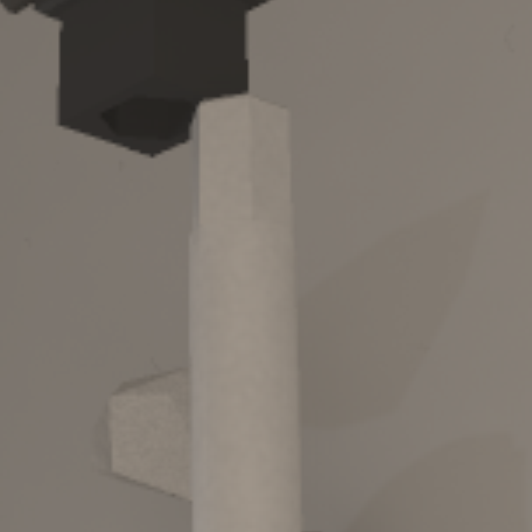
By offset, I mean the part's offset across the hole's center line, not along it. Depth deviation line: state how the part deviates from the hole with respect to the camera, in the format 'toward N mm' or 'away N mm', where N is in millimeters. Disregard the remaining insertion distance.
toward 1 mm
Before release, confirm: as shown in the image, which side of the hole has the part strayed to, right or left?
Right
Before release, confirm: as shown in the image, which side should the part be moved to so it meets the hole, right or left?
Left
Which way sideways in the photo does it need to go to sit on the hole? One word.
left
